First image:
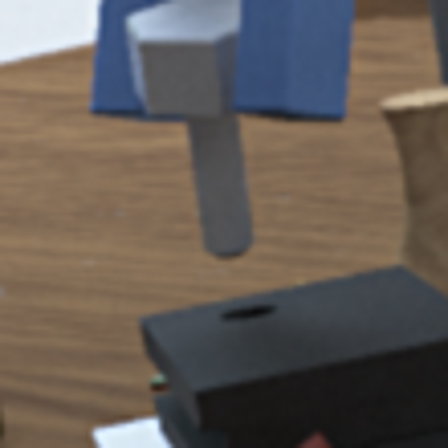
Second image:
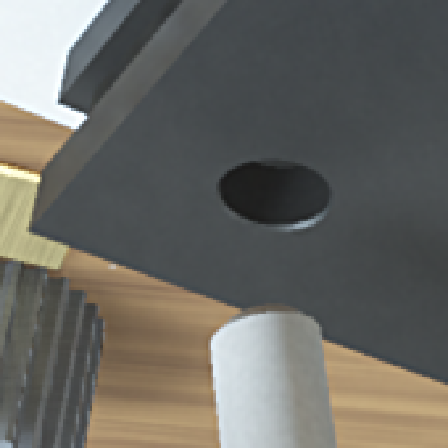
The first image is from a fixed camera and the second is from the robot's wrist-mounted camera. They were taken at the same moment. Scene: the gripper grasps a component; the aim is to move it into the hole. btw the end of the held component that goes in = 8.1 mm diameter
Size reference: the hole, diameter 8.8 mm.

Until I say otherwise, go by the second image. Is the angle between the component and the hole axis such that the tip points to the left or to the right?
Left
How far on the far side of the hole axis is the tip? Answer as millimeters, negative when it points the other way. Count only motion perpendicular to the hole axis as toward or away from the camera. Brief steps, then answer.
The second image: tip at (263, 322), hole at (274, 195)
The first image: tip at (230, 251), hole at (248, 312)
Let g be the gap along the axis, d the offset away from the second image's camera, and s the offset to the right in the second image
s ≈ 0.1 mm
In the second image it looks 9.3 mm out along the axis: 0.81 g + 0.58 d = 9.3
In the first image it looks -1.2 mm across the axis (right is positive): -0.82 d + 0.57 s = -1.2
Solving: g = 10.4 mm, d = 1.5 mm
So: 1.5
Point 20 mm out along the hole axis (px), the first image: (226, 188)
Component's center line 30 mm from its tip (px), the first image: (205, 70)
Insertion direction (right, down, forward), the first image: [0.15, 0.97, 0.21]
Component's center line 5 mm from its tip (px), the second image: (272, 387)
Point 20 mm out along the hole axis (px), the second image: (253, 434)
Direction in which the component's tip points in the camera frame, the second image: [-0.16, -0.73, 0.66]
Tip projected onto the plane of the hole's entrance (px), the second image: (274, 206)
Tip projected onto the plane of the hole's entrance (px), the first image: (241, 315)
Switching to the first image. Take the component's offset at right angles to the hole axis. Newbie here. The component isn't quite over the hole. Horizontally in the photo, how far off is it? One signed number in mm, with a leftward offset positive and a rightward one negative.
+1.2 mm
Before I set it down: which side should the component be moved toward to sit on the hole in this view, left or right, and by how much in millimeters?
Right, 1.2 millimeters
